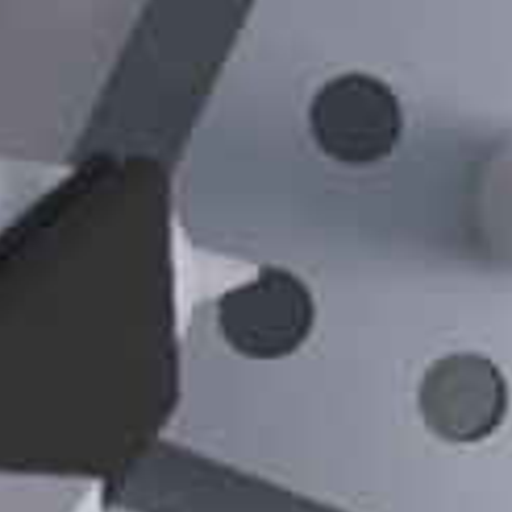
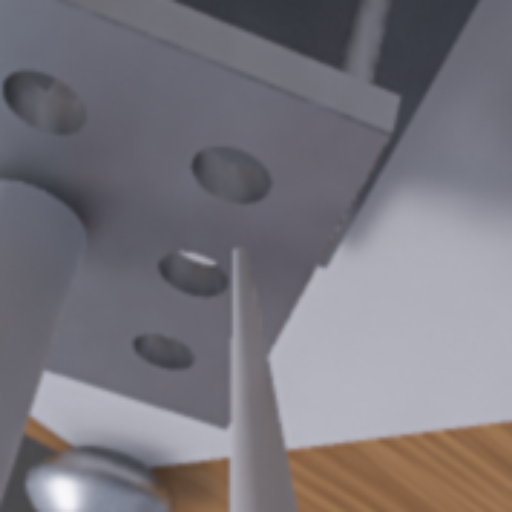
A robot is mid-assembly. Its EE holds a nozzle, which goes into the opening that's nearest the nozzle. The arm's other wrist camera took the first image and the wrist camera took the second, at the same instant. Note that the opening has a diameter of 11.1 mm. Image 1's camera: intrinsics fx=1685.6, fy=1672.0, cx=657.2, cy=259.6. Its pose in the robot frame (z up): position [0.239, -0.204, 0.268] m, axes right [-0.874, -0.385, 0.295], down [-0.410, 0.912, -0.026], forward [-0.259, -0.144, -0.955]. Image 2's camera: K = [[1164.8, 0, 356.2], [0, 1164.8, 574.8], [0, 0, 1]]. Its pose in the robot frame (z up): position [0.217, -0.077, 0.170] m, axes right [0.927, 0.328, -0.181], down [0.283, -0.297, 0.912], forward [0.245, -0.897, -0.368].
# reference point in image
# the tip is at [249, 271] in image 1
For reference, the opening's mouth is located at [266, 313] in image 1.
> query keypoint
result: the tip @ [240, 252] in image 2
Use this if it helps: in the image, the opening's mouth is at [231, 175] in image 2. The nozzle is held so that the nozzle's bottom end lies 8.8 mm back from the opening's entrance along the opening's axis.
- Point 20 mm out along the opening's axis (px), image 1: [280, 314]
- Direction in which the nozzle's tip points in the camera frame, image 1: [0.00, -0.01, 1.00]
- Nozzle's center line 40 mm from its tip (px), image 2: [263, 506]
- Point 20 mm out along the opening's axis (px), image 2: [197, 296]
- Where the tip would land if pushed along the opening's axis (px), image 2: [254, 201]
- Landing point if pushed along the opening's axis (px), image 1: [245, 272]
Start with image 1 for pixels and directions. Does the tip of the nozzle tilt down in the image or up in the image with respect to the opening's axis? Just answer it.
Up
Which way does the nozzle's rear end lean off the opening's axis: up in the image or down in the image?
Down
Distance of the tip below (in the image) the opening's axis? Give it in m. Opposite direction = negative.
-0.005
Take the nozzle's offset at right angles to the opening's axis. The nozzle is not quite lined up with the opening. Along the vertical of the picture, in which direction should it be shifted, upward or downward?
Downward
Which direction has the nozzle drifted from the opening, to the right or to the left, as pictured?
It has drifted to the left.
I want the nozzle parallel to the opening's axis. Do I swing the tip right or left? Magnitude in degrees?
Left, 17 degrees
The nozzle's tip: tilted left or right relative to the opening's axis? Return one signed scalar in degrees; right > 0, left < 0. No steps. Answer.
17
